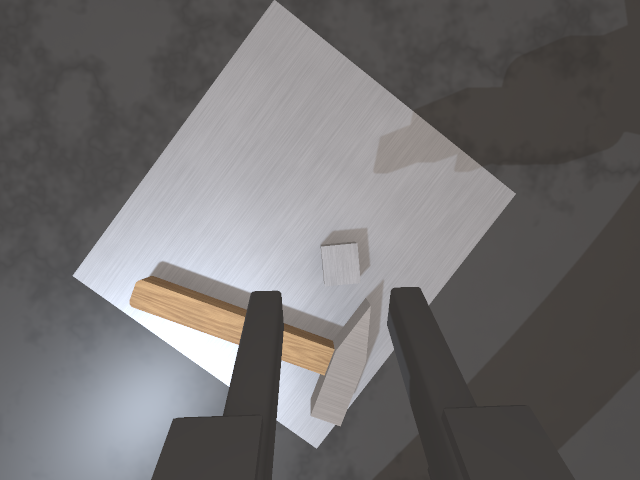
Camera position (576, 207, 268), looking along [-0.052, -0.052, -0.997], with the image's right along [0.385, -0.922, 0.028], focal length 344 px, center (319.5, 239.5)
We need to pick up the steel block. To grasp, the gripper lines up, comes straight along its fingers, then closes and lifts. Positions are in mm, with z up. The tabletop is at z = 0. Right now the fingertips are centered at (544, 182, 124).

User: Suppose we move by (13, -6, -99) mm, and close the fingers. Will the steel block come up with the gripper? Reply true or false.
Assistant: false
